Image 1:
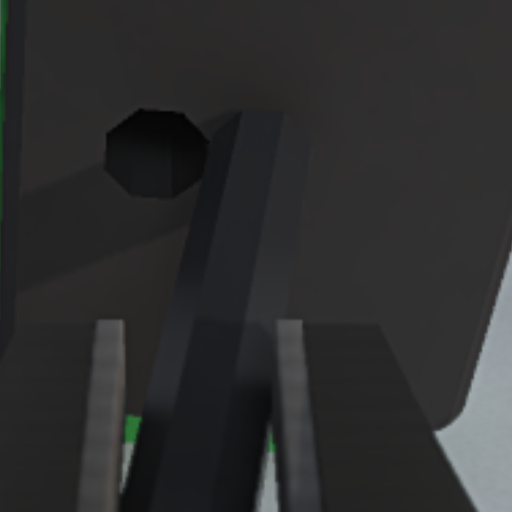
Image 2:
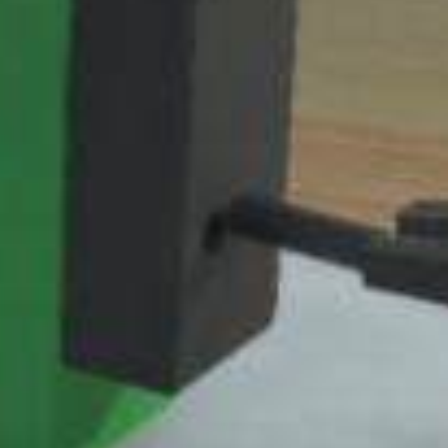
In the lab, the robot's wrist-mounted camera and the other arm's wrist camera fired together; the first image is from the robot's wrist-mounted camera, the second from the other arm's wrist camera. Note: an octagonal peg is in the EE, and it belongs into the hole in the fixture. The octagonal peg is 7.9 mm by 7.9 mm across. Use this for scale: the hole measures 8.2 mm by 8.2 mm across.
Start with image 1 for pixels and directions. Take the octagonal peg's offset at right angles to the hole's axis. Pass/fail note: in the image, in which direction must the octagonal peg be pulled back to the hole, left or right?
Left

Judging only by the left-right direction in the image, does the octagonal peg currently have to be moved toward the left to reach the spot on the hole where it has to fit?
Yes

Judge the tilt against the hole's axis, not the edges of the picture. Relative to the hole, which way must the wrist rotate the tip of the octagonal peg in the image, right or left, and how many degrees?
Left, 9 degrees

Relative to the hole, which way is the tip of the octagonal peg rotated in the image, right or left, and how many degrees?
Right, 9 degrees

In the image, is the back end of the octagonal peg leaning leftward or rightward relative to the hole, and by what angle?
Leftward, 9°
